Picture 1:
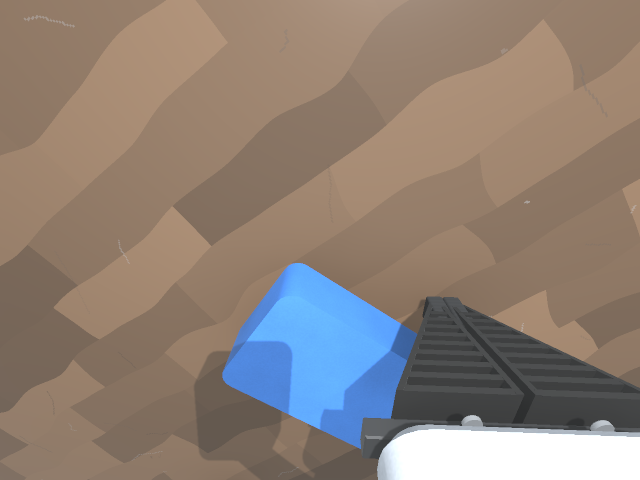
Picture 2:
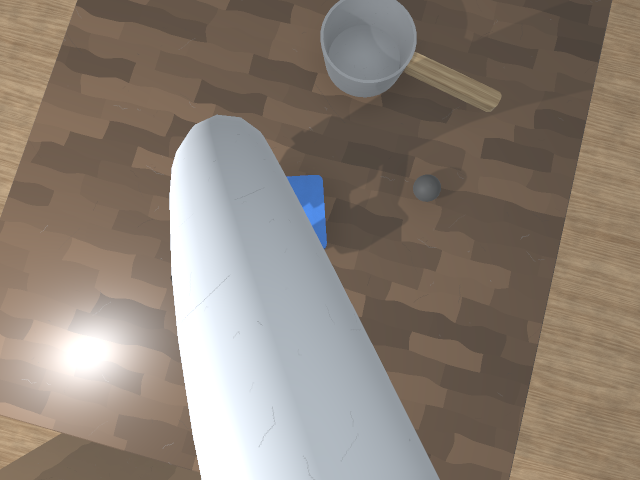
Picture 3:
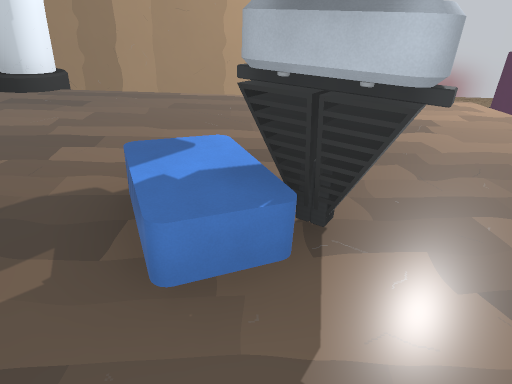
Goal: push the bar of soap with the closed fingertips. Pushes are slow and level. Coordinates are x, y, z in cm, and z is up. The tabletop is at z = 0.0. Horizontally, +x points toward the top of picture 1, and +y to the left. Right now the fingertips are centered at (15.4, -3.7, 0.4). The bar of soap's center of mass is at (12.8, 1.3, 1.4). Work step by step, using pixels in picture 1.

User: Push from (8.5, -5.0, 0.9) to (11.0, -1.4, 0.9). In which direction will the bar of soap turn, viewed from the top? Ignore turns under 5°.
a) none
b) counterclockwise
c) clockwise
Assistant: Center of mass: (336, 361)
Path: (446, 415) to (386, 382)
Looking along the push, its line passes 0.1 cm right of the center of mass.
That leaves almost no lever to turn it.
Answer: a
